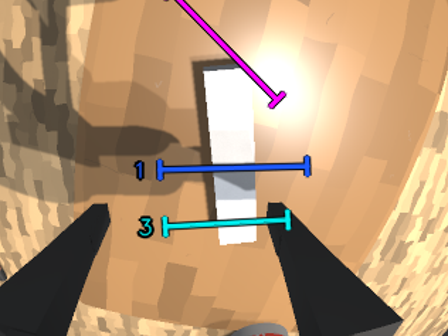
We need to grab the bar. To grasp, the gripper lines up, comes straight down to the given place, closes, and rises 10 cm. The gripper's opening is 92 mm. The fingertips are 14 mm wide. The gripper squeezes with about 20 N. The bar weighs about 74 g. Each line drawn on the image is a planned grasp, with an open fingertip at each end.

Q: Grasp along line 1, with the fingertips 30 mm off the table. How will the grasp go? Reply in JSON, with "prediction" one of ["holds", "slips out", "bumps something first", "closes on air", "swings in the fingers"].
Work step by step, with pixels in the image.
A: Open fingertips: [159, 169] and [307, 166]
Way in: clear.
Between the pads: nothing. They close 5 mm short of it.
Answer: {"prediction": "closes on air"}
